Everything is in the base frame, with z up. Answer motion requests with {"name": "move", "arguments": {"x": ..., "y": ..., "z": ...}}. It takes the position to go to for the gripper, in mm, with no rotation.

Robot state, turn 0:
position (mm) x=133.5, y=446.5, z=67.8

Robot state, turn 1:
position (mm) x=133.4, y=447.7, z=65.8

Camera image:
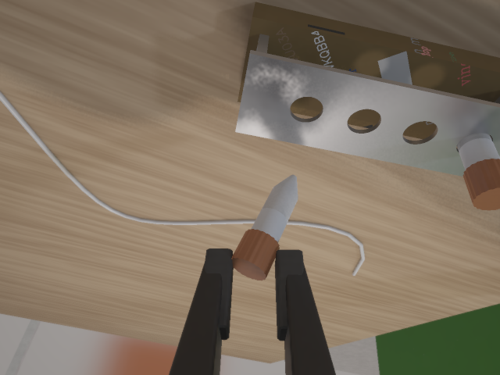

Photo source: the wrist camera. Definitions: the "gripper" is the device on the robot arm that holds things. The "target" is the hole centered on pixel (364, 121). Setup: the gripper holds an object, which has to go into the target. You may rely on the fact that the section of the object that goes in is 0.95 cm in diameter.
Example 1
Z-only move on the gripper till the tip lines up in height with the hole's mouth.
{"name": "move", "arguments": {"x": 133.4, "y": 447.7, "z": 58.3}}
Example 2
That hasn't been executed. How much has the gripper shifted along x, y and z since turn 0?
x=-0.1, y=1.2, z=-2.0
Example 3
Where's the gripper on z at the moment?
65.8
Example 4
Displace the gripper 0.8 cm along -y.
{"name": "move", "arguments": {"x": 133.4, "y": 439.7, "z": 65.8}}
